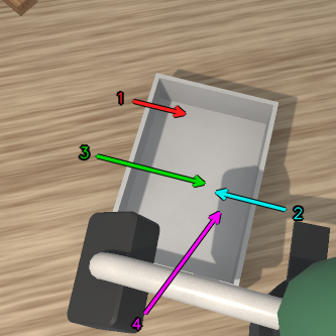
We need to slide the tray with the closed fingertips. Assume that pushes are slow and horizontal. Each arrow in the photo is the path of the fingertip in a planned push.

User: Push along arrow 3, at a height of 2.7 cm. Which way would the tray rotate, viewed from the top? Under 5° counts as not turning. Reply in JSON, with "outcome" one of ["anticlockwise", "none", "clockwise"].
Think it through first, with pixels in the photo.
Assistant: The push goes from (97, 156) to (203, 183).
In the photo, it goes mostly right.
The center of mass is at (192, 184). Projected to the push's height, it's at (193, 180).
The push's line passes through the center of mass.
Pushing right, through the center of mass, slides it with almost no turn.
Answer: {"outcome": "none"}
